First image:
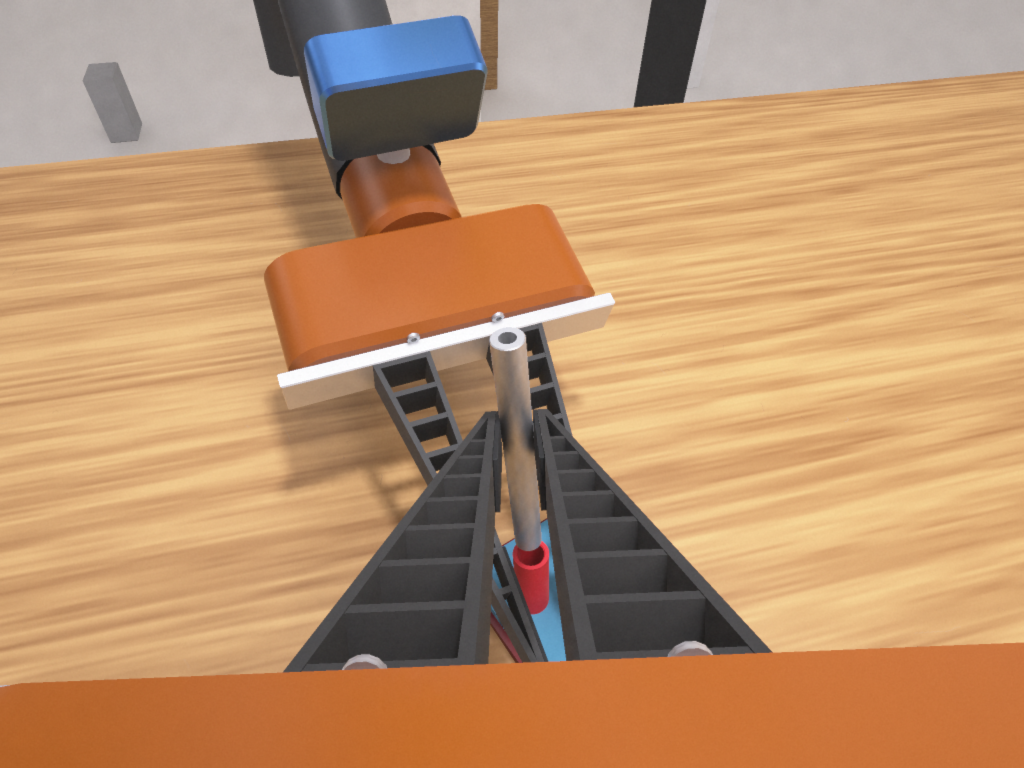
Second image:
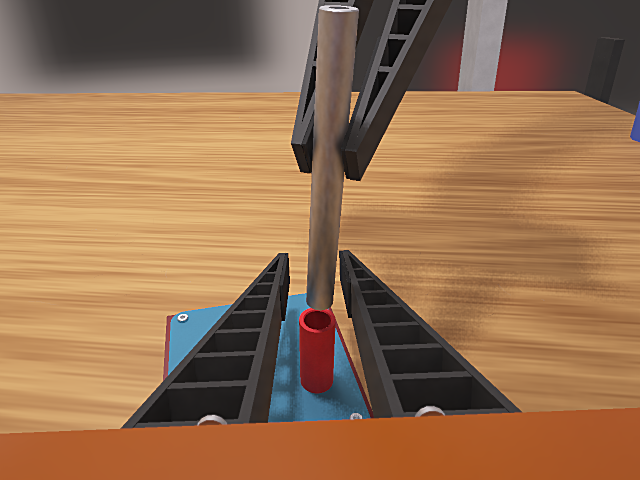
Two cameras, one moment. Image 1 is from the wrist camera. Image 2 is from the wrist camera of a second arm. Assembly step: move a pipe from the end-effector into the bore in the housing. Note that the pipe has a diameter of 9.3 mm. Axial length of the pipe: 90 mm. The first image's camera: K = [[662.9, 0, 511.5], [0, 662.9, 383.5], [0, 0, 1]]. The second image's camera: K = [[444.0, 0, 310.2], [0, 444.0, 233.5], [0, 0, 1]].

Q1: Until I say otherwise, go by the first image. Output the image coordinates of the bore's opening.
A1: [530, 553]

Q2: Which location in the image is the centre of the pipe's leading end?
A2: [528, 539]

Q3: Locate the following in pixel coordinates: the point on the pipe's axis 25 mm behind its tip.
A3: [523, 495]

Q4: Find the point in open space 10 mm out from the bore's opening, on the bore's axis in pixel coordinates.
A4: [530, 537]

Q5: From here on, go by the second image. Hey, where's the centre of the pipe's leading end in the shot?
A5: [319, 300]

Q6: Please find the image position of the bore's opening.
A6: [317, 319]

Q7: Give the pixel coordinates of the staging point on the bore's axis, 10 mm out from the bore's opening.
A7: [317, 297]

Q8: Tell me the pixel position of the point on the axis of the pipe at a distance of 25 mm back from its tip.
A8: [323, 240]

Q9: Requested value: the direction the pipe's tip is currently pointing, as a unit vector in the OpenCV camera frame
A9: [-0.04, 0.83, 0.55]

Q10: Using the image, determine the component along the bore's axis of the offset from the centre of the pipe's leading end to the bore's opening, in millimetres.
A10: 9

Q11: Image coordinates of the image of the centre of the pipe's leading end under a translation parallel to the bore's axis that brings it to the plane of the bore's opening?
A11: [319, 319]

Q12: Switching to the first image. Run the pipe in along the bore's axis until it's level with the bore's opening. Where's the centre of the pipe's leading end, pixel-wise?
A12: [528, 553]

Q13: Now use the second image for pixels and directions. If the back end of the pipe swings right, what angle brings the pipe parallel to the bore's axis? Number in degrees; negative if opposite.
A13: -2

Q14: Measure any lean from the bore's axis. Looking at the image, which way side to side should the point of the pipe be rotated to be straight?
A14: Right

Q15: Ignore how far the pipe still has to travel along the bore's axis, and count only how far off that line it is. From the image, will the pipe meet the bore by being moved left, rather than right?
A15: Yes

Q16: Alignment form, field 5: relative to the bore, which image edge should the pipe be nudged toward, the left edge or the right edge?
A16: Left edge

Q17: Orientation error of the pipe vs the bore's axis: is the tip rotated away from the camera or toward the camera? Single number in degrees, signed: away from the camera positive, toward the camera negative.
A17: 1

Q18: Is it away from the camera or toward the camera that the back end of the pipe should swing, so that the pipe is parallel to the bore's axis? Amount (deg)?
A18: 1° away

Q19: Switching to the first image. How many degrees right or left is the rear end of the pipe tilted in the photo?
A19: 2° left.

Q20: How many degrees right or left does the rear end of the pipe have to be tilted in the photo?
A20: 2° right.
